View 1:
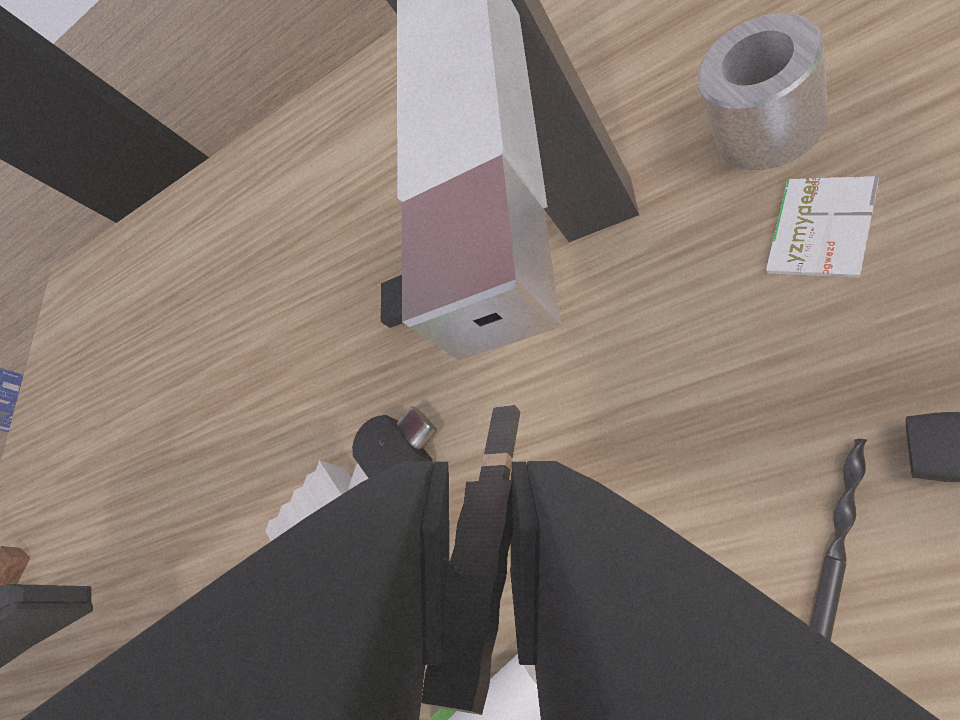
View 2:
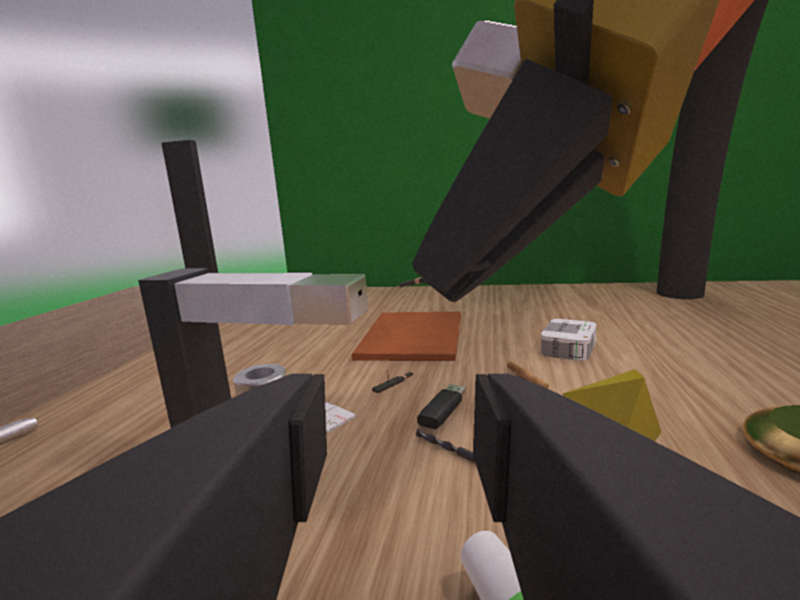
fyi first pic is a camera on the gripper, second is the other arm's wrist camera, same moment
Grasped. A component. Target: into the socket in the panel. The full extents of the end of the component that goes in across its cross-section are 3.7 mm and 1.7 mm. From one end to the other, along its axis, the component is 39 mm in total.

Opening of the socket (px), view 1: [487, 319]
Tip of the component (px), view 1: [506, 409]
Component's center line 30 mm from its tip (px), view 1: [466, 625]
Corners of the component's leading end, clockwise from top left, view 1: [493, 407], [515, 404], [520, 411], [498, 413]
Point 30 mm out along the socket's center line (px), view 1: [502, 500]
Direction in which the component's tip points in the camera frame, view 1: [0.18, -0.80, 0.57]
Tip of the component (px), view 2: [401, 284]
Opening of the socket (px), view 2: [360, 293]
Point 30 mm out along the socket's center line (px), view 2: [427, 293]
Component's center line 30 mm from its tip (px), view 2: [466, 269]
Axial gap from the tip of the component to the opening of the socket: 17.7 mm
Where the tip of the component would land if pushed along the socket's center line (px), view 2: [362, 284]
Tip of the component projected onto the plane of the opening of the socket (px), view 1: [497, 305]

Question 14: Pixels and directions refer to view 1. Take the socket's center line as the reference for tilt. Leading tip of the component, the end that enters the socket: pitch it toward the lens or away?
Toward the lens

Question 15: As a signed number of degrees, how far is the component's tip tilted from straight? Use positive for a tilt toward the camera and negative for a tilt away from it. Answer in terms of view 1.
-9.4°

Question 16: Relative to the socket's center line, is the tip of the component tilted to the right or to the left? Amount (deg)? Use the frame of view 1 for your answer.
Right, 13.6°

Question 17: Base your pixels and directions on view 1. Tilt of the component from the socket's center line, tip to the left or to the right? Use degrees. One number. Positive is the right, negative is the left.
13.6

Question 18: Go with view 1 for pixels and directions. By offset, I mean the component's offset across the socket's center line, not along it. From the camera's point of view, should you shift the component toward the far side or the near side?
The far side

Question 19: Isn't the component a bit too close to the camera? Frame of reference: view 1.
Yes

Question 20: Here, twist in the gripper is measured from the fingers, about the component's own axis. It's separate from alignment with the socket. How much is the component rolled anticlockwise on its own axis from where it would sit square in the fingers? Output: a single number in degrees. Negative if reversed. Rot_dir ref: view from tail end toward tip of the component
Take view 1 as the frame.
28.7

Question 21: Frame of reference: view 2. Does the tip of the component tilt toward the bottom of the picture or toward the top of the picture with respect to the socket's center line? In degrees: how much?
Down, 12.0°

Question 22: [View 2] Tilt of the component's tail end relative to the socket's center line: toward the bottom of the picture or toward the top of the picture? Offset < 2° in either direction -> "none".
Up
